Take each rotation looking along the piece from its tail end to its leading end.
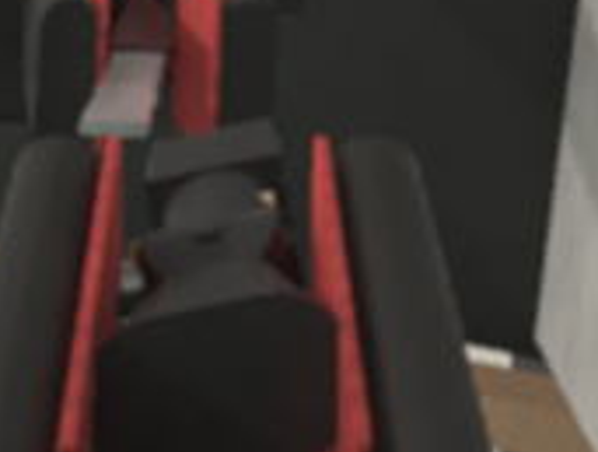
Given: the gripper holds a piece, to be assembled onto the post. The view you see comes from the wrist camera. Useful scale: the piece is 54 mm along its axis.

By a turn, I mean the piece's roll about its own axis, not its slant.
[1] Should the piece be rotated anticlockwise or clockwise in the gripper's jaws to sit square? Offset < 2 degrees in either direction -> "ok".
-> Clockwise
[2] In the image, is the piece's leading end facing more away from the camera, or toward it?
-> Away
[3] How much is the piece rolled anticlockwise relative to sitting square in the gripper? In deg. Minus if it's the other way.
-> 12
